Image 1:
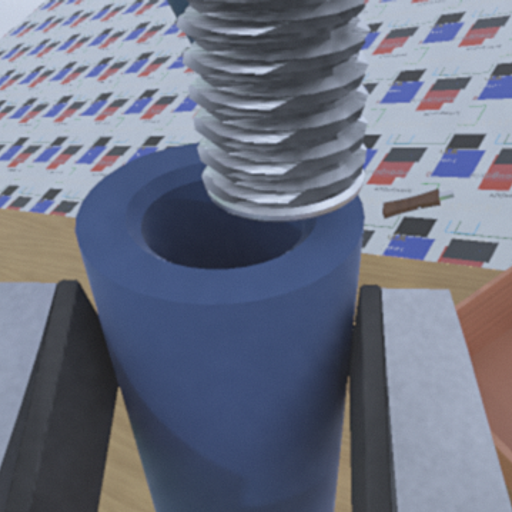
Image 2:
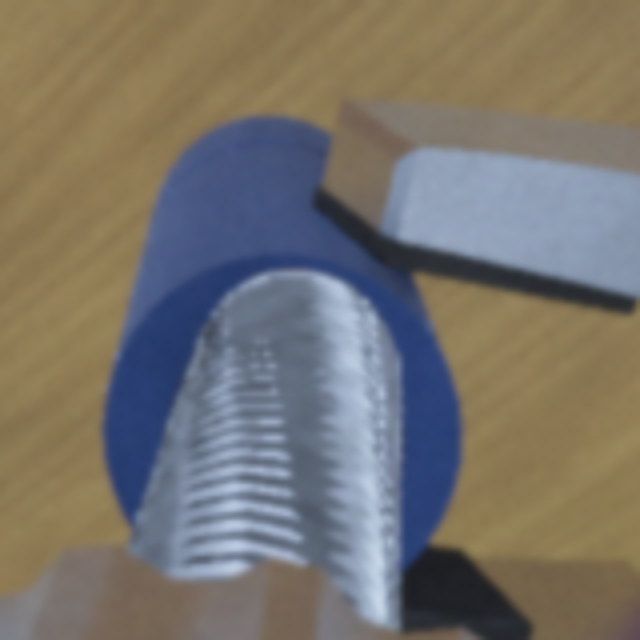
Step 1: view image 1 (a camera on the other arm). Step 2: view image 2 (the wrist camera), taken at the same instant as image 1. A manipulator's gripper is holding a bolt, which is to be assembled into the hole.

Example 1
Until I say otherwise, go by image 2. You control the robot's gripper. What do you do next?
Swing the bolt's rear end 4.5° right and 2.8° up in the image, pivoting on its tip. Shift the bolt 1 mm left and 6 mm down in the image. Then push it straight in.
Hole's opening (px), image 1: [223, 209]
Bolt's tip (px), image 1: [285, 183]
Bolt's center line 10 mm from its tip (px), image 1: [278, 78]
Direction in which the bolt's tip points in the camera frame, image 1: [0.04, 0.75, 0.66]
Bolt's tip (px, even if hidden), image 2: [297, 373]
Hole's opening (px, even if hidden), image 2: [284, 444]
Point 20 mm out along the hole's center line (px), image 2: [289, 526]
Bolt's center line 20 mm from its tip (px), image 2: [282, 464]
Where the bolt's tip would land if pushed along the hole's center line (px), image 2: [297, 363]
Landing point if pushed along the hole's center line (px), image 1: [285, 209]
